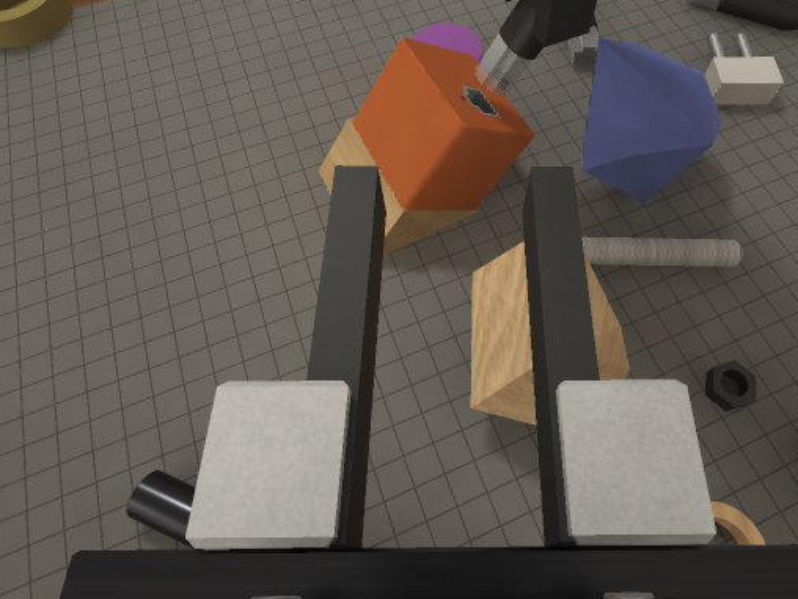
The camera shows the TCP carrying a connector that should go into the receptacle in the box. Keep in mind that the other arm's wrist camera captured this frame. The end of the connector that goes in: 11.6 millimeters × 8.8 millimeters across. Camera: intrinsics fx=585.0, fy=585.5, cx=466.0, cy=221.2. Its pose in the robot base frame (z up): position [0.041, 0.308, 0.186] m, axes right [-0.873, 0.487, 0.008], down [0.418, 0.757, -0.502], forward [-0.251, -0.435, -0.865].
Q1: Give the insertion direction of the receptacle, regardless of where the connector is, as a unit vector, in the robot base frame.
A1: [0.61, 0.00, -0.79]
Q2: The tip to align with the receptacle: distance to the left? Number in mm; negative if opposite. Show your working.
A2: Tip at (490, 82), receptacle at (480, 101)
Gap along the axis ≈ 6.7 mm
Pushed straight in, it lands at (478, 98)
Its miss has a component of 3.2 px to the left
Scale that way ≈ 3.08 px/mm
Offset = 3.2 / 3.08 = 1.0 mm
Final answer: -1.0
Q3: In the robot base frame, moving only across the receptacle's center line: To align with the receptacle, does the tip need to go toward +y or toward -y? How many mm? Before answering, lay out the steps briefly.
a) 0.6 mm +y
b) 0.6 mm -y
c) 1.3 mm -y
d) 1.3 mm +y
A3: Move to the right ≈ 1.0 mm, along [-0.49, 0.79, -0.37]
Move away from the viewer ≈ -0.9 mm, along [-0.63, -0.61, -0.48]
y: 1.0 × 0.79 + -0.9 × -0.61 = 1.3 mm
Final answer: d
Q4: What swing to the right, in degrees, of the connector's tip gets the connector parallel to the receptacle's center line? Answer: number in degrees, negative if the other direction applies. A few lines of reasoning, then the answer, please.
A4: Tip at (490, 82)
20 mm back along its center line: (525, 31)
If it were straight, that would be at (527, 31)
The difference has a component of 0.7 px to the left
At about 3.33 px/mm, that's 0.7 / 3.33 = 0.2 mm
Its rear end leans asin(0.2 / 20) = 1° that way, so its tip points to the right
Final answer: -1
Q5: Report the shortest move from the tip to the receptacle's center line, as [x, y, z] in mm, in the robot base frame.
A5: [0.1, 1.4, 0.1]
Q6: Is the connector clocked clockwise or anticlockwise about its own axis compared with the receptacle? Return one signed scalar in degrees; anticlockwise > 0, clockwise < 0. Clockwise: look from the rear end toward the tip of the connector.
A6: -4
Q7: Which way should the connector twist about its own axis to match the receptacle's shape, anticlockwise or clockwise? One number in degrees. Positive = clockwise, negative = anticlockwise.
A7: -4
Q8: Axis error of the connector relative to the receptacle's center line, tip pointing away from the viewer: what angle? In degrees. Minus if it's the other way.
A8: 3
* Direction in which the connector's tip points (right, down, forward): [-0.51, 0.63, 0.58]
